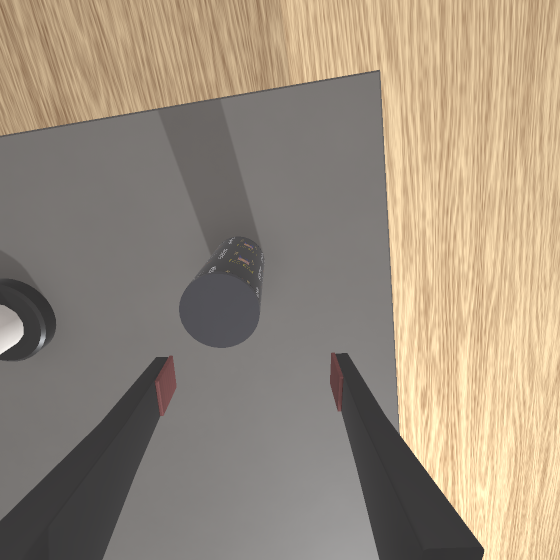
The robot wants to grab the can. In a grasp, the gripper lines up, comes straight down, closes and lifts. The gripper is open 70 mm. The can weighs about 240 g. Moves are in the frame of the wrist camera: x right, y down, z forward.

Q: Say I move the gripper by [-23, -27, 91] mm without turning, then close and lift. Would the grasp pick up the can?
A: Yes.

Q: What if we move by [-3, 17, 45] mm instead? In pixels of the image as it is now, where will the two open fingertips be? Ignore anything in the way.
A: [194, 378] and [312, 376]

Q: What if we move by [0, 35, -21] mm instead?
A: [157, 478] and [338, 473]

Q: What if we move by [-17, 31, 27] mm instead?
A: [160, 414] and [291, 411]

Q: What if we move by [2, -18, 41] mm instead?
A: [201, 319] and [321, 317]
